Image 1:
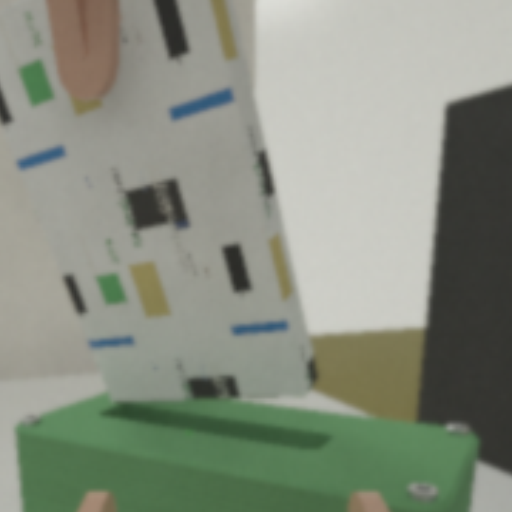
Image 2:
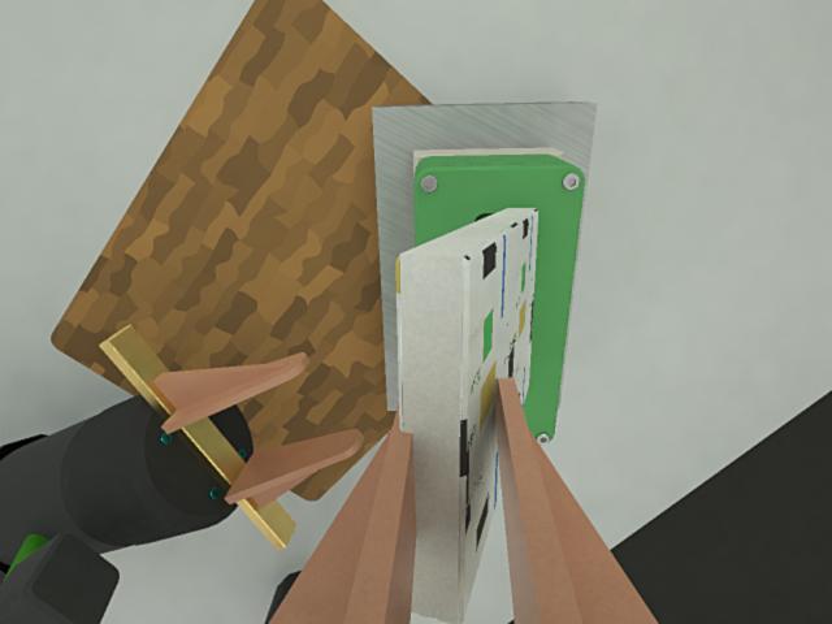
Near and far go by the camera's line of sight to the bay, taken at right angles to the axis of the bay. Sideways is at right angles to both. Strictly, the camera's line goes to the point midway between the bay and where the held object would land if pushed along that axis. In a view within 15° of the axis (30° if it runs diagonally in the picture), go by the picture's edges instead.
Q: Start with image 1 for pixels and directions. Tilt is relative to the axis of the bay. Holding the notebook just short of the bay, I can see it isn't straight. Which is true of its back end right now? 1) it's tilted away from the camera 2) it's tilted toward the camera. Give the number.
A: 2
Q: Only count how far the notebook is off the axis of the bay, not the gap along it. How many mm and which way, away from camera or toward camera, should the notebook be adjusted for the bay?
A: 9 mm toward the camera.
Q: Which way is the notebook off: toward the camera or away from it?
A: Away from the camera, 9 mm.
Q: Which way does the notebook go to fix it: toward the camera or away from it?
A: Toward the camera, 9 mm.
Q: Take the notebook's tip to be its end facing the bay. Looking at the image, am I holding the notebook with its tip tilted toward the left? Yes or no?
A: No
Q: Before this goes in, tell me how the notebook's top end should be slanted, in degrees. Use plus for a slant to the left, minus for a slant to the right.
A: -16°
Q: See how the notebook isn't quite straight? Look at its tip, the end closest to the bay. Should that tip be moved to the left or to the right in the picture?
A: Left
